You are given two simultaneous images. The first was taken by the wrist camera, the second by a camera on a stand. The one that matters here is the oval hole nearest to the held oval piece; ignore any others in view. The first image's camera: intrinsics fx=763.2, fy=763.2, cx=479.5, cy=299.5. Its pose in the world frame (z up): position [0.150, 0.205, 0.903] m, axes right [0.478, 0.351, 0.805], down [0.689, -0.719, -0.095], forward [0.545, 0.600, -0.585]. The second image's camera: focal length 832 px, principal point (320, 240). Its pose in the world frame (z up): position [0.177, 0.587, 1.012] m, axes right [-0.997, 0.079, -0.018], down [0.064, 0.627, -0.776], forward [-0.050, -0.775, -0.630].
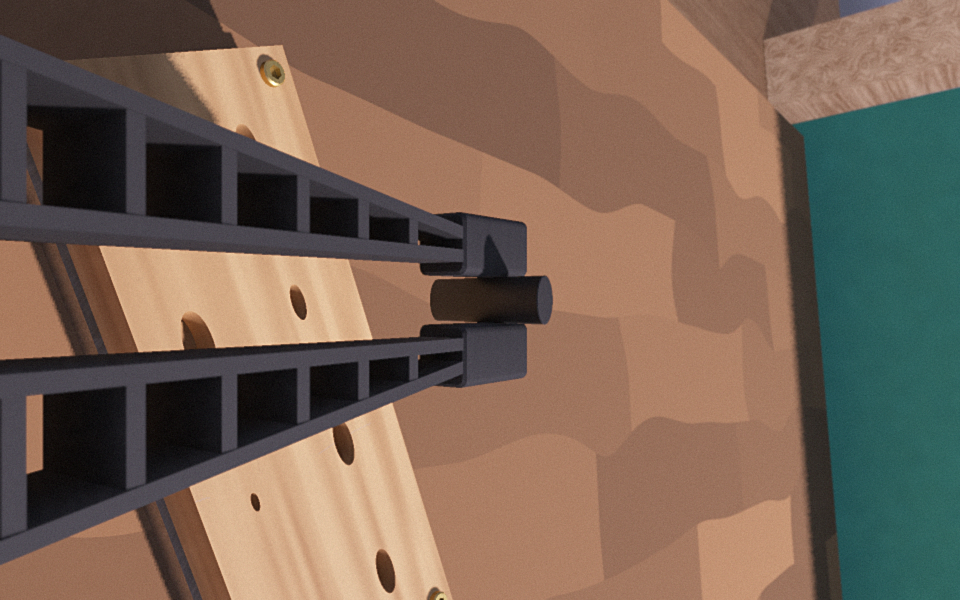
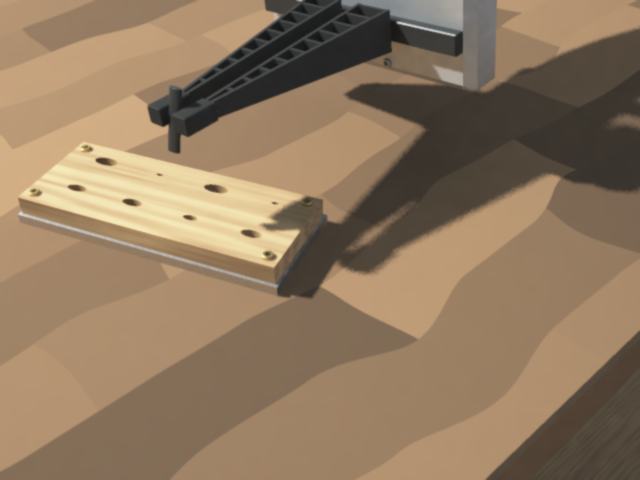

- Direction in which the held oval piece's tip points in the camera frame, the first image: [-0.62, 0.00, 0.79]
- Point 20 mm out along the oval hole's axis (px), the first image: (370, 292)
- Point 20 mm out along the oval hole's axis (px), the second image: (184, 181)
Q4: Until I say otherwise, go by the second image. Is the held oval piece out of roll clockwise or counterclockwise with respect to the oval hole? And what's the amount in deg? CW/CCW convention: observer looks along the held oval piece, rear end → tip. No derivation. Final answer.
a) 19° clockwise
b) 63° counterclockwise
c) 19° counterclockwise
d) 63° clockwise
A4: a
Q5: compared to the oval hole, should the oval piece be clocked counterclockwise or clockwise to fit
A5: counterclockwise
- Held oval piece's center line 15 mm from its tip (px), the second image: (174, 117)
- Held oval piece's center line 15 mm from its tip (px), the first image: (491, 299)
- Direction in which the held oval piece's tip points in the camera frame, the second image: [-0.09, 0.91, 0.40]
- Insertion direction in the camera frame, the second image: [0.02, 0.78, 0.63]
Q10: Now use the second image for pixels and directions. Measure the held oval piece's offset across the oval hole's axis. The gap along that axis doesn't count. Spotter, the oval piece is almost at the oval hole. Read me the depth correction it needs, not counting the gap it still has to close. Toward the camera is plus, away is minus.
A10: +1.6 mm
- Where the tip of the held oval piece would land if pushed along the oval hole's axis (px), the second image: (183, 216)
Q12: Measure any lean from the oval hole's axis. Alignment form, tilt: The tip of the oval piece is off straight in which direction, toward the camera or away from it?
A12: The tip is off straight by 14° toward the camera.
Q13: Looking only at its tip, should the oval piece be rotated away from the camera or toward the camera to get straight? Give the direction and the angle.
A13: Away from the camera, 14°
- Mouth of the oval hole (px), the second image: (190, 217)
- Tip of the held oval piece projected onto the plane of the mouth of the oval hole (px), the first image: (303, 316)
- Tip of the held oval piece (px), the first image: (437, 299)
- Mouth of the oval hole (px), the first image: (298, 302)
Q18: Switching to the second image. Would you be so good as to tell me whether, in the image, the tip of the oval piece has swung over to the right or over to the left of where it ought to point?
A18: It has swung 9° over to the left.
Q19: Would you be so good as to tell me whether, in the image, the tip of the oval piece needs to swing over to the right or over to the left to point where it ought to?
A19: It needs to swing 9° over to the right.
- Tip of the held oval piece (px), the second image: (174, 151)
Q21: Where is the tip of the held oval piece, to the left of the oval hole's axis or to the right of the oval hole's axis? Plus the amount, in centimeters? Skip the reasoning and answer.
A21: 0.27 cm left
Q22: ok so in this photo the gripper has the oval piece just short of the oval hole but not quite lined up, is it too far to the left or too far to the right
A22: too far to the left
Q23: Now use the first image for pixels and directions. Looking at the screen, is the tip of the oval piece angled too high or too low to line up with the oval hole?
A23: Too high
